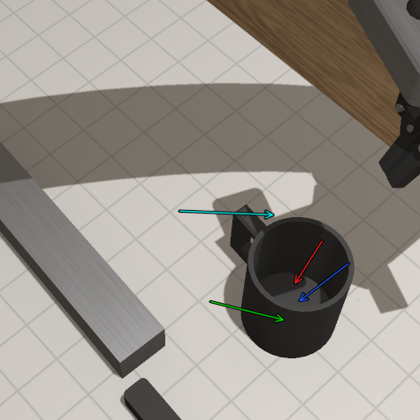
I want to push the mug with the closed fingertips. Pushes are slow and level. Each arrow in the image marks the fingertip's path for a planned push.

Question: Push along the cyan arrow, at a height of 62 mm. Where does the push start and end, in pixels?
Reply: From (179, 211) to (272, 214)

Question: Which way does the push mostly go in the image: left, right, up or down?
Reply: right

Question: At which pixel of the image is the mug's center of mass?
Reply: (287, 286)

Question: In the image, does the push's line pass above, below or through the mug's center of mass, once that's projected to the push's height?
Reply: Above it

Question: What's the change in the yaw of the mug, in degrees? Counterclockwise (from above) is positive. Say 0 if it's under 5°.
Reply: -33
